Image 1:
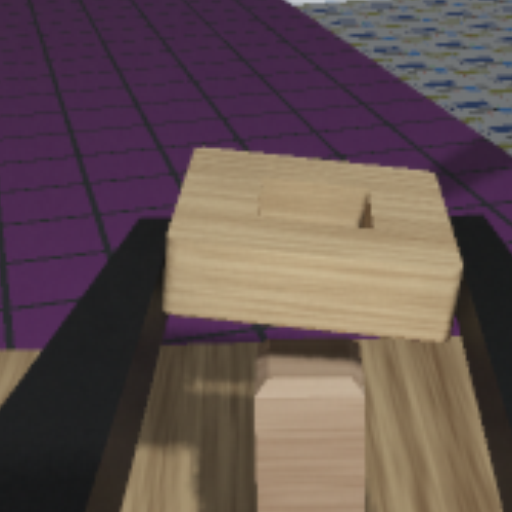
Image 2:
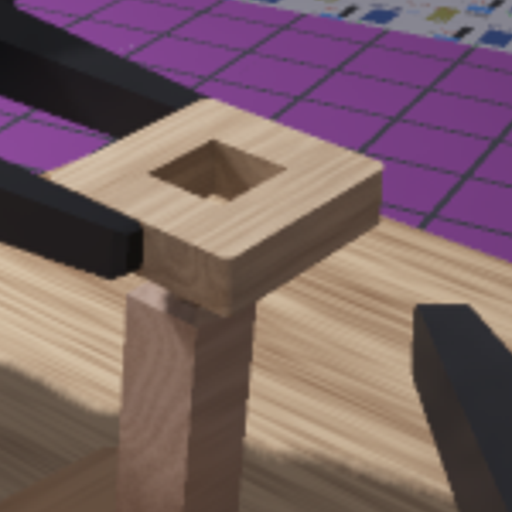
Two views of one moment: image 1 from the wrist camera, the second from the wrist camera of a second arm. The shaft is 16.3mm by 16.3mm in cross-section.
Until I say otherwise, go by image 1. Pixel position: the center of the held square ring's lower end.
(307, 269)

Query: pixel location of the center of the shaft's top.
(308, 357)

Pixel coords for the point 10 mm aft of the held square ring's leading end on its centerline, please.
(314, 208)

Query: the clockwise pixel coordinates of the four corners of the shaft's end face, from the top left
(269, 338), (347, 337), (351, 377), (267, 378)

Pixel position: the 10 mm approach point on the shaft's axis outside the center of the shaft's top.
(308, 298)

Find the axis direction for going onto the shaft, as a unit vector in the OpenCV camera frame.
[0.02, 0.94, 0.33]

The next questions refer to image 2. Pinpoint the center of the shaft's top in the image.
(192, 285)

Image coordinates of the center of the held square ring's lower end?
(217, 228)

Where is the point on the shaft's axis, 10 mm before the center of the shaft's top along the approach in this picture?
(196, 234)

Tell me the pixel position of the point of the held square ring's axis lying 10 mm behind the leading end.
(217, 176)

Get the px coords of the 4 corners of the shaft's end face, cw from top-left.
(142, 284), (189, 263), (242, 286), (195, 309)

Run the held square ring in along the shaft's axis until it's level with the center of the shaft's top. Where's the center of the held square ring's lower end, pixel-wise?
(212, 294)

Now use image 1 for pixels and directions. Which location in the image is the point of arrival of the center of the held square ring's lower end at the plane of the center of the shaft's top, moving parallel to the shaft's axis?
(308, 343)

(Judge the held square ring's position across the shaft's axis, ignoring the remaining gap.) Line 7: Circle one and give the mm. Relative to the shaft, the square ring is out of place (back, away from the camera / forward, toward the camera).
Back, away from the camera, 5 mm

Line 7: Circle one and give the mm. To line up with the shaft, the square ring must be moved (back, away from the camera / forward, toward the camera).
Forward, toward the camera, 5 mm

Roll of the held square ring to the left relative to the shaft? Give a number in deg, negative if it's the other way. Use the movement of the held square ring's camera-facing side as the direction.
1
